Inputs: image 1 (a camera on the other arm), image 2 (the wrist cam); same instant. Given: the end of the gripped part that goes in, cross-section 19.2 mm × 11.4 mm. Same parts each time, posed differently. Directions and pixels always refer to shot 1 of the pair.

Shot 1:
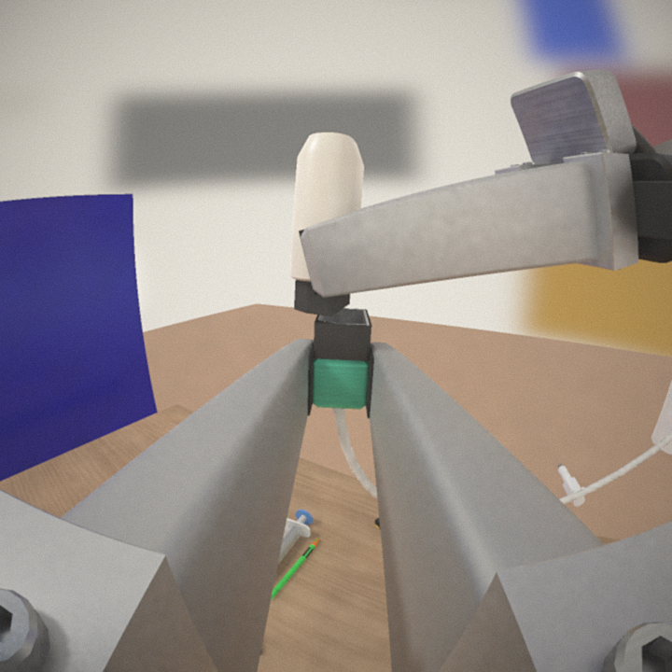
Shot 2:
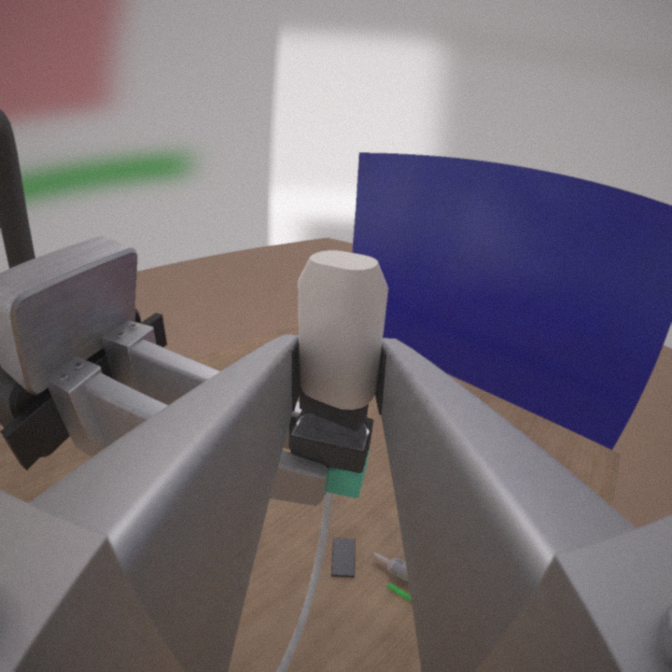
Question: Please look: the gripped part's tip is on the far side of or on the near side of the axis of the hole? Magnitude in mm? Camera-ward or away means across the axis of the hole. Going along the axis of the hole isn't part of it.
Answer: 0.3 mm to the near side
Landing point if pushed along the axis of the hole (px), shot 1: (321, 314)

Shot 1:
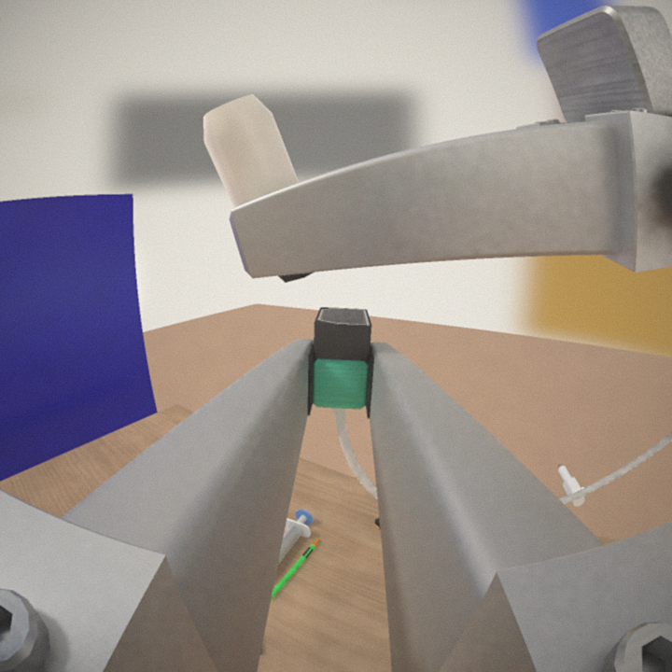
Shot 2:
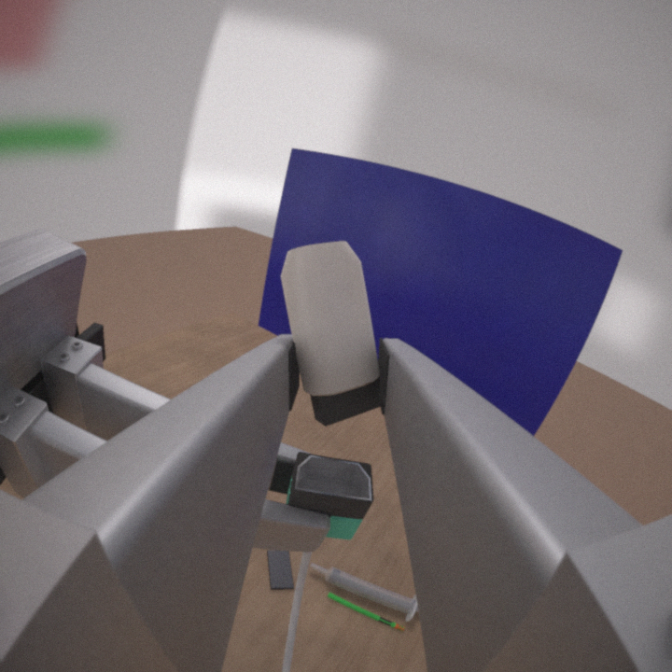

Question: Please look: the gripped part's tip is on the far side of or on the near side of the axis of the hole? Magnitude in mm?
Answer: 1.3 mm to the far side
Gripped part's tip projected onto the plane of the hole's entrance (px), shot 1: (294, 313)

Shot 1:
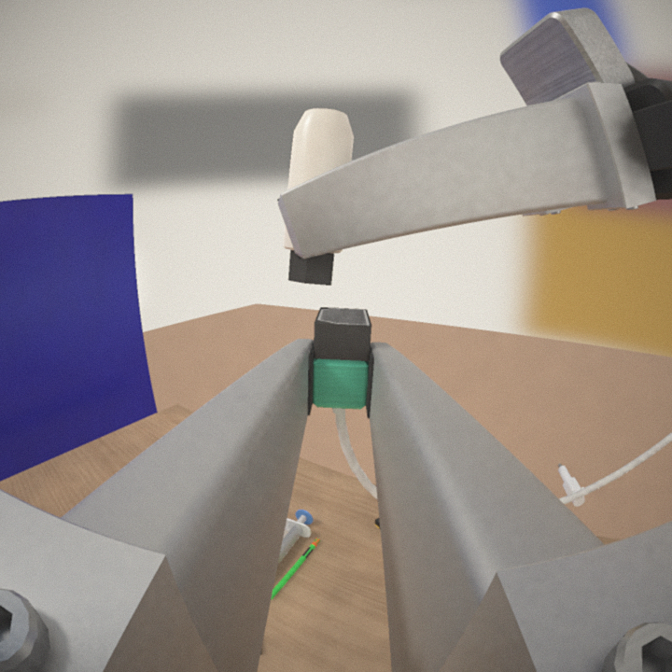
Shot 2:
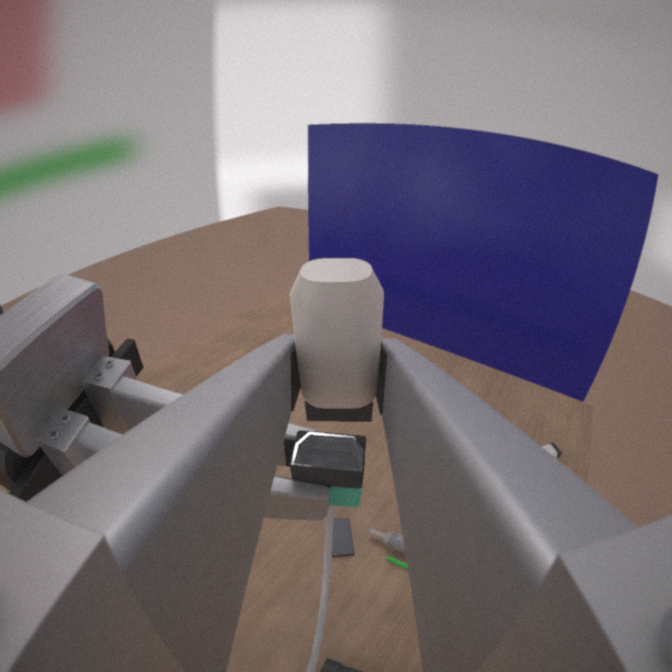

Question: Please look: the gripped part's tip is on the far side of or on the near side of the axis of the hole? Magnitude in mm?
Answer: 2.7 mm to the far side
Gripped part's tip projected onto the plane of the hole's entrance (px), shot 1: (309, 312)

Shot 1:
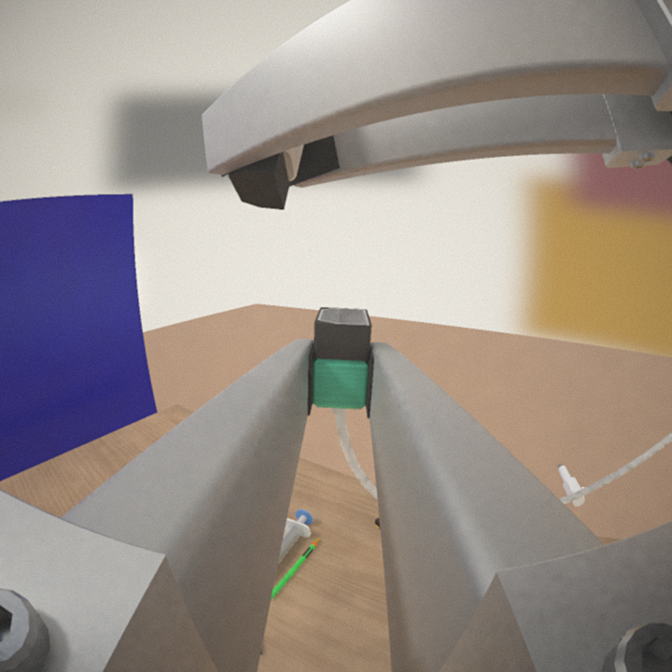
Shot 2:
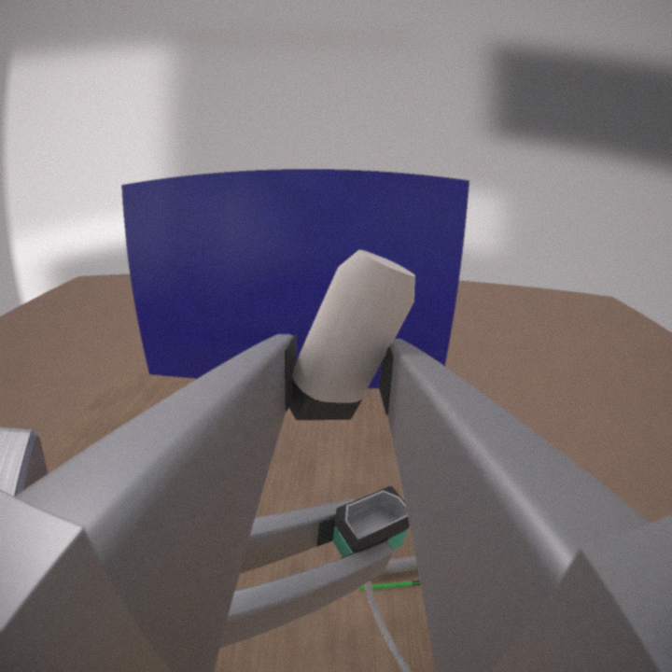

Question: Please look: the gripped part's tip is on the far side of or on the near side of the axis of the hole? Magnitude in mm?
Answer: 8.5 mm to the near side
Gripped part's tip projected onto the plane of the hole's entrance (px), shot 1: (255, 321)

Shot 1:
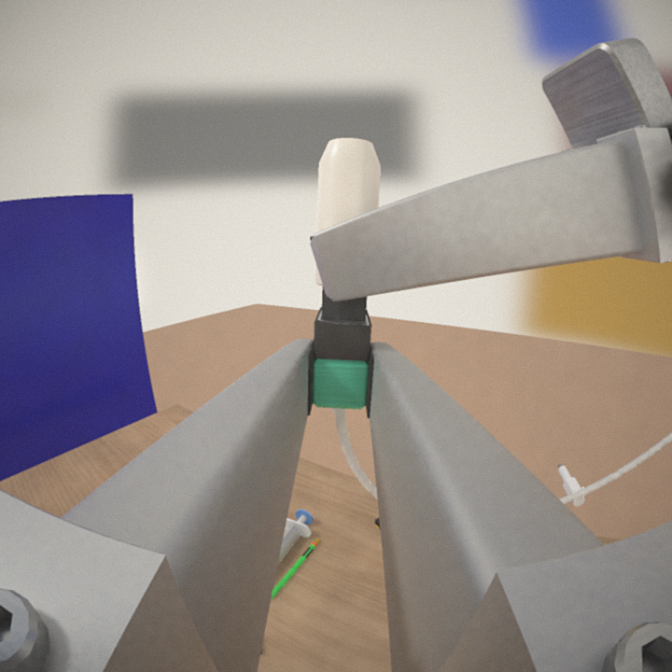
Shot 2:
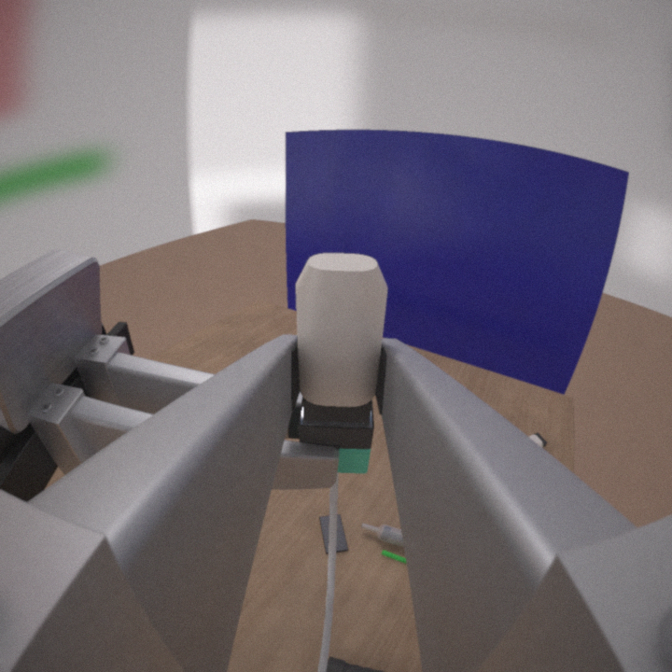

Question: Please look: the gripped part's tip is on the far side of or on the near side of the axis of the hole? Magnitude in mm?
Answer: 0.0 mm
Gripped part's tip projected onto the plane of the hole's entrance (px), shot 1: (343, 315)
